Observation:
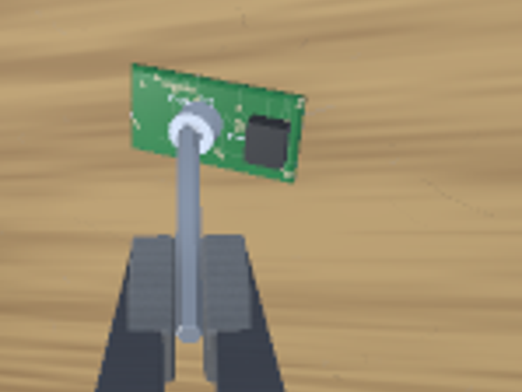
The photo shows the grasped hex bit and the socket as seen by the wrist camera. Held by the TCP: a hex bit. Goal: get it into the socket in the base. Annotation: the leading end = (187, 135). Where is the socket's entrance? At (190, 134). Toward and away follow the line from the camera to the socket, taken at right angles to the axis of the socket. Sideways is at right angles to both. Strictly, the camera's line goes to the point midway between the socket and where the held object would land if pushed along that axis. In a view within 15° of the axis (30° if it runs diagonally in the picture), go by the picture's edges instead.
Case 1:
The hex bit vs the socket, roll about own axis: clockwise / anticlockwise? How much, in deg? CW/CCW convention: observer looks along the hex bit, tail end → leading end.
Can't tell exactly from this view: somewhere between 17 degrees clockwise and 30 degrees anticlockwise. A closer look or another angle would help.
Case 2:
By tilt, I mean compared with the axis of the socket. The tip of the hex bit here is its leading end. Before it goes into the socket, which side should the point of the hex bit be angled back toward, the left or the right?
It should be angled back toward the right.
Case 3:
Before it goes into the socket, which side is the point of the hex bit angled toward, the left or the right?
It's angled toward the left.
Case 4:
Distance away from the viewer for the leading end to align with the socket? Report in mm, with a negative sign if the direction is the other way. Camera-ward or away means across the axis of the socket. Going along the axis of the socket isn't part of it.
0.9
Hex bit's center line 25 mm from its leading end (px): (188, 203)
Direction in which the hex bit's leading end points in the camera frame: [0.00, -0.59, 0.81]
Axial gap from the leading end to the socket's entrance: 2.2 mm
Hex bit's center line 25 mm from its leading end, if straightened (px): (145, 192)
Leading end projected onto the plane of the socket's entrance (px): (191, 131)
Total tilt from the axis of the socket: 20 degrees
